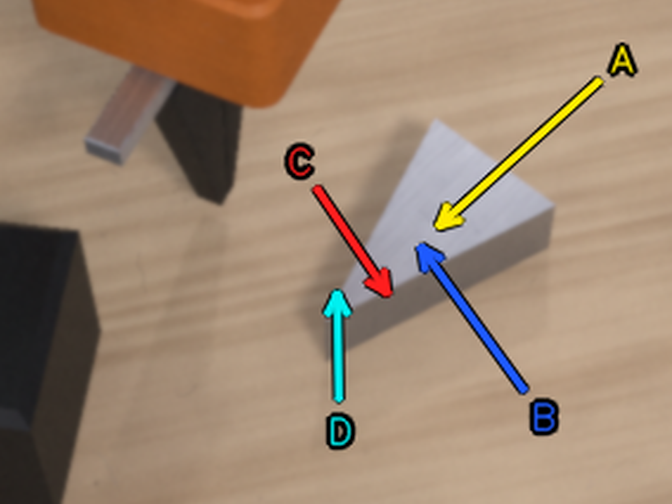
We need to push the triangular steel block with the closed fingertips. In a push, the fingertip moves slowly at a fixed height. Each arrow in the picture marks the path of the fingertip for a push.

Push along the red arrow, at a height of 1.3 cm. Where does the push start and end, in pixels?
From (317, 189) to (386, 292)

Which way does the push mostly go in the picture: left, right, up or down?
down

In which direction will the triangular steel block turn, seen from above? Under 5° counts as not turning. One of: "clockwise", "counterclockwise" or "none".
counterclockwise
